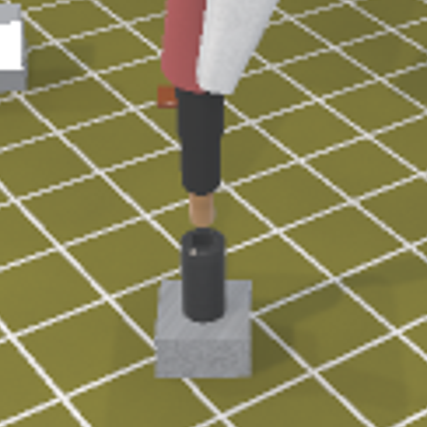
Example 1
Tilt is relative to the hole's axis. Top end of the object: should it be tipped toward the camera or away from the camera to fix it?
away
